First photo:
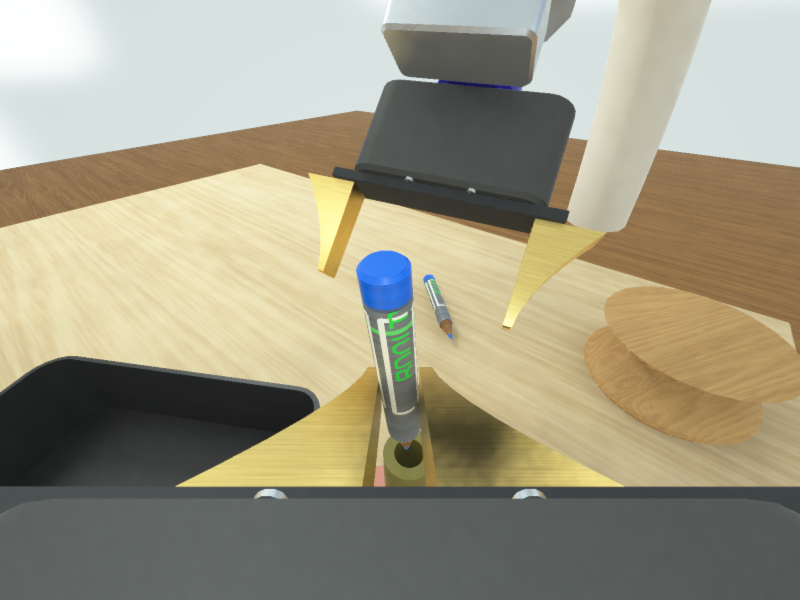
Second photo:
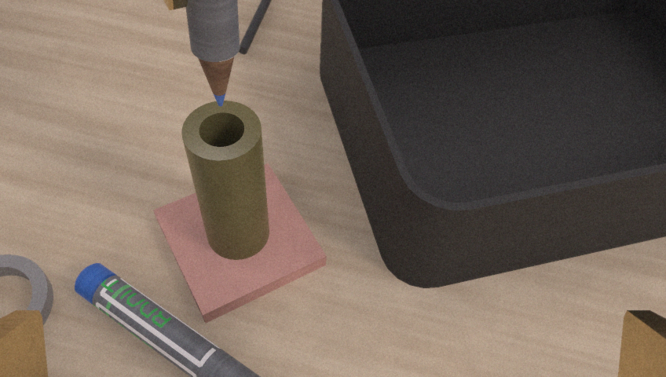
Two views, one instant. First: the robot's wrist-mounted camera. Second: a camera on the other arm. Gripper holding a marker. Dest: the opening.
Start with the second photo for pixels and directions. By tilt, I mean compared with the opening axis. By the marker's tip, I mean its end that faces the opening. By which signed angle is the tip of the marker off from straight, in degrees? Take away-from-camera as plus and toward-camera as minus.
-6°
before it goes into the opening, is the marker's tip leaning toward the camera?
yes
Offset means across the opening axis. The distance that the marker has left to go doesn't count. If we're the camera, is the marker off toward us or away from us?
away from us
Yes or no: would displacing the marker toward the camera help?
Yes
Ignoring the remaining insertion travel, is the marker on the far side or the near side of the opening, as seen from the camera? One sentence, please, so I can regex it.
It is on the far side.
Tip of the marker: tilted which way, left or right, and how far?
3° to the left
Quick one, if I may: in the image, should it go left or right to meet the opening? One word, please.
left
